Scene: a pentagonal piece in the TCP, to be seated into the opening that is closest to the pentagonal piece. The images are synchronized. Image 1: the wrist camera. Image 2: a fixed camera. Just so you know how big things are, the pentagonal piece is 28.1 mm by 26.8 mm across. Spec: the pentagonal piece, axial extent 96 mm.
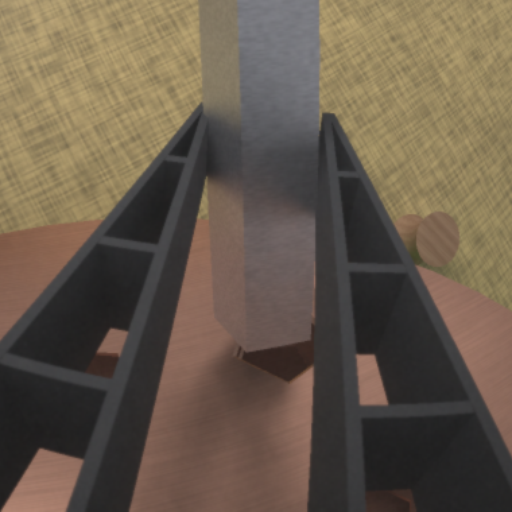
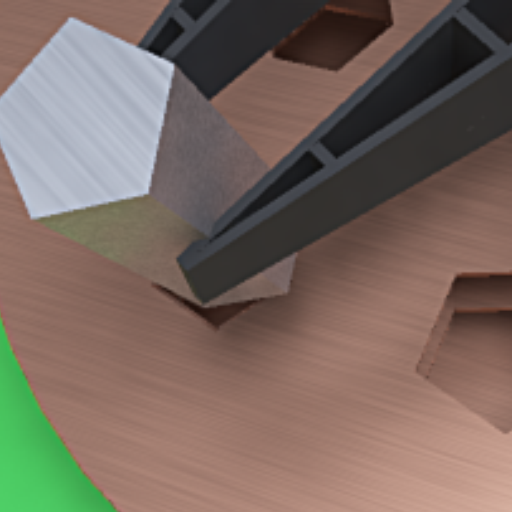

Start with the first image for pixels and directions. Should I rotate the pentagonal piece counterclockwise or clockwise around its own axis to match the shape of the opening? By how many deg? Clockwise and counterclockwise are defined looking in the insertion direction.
Counterclockwise, 28°
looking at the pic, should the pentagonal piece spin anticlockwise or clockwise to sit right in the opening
anticlockwise
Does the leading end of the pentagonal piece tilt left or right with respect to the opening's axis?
Right
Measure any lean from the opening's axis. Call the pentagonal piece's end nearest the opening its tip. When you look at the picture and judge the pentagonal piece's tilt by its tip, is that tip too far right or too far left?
The tip is too far right.
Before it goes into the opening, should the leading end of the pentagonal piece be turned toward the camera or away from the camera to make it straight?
away
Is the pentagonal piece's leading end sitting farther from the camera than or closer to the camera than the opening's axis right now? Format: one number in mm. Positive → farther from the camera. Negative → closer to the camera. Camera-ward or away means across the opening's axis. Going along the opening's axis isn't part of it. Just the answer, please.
-3.6
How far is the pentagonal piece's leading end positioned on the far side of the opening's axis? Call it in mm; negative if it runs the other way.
-3.6
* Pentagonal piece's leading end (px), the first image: (267, 319)
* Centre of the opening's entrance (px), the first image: (282, 340)
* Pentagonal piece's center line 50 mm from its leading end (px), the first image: (266, 163)
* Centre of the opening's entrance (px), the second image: (221, 261)
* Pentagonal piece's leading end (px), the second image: (240, 243)
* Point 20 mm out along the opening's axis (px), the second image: (206, 224)
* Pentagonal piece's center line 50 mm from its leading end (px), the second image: (172, 192)
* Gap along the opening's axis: 14.6 mm
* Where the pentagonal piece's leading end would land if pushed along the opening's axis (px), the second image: (249, 269)
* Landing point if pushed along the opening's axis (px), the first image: (262, 346)
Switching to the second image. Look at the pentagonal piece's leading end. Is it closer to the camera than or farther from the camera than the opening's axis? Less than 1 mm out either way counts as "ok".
Closer
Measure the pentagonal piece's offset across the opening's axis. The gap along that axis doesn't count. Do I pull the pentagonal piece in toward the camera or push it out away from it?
Push it out away from the camera, 4.4 mm.
